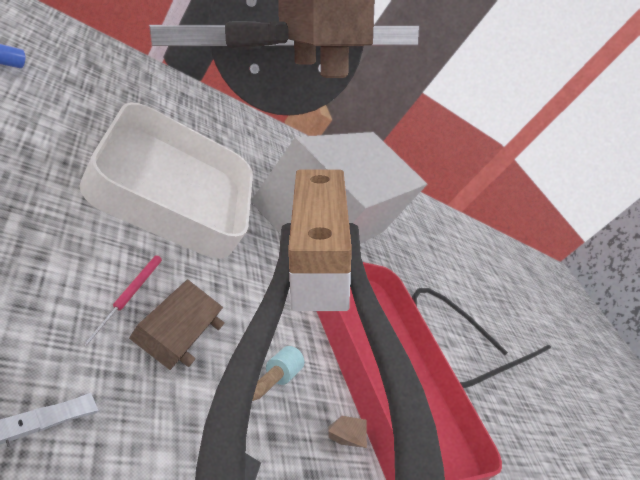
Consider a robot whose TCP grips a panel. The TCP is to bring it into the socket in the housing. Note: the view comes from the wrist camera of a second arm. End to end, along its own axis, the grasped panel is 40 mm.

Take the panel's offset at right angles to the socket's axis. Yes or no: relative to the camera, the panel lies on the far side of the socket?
No

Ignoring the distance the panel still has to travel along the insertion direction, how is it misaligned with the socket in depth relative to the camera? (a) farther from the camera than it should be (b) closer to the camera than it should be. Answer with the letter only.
b

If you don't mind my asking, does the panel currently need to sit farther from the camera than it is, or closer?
farther

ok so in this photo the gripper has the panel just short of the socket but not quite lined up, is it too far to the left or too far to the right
too far to the left

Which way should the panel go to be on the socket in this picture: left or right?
right

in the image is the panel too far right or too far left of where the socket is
too far left

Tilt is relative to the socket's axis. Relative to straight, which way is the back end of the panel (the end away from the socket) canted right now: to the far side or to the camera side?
Far side
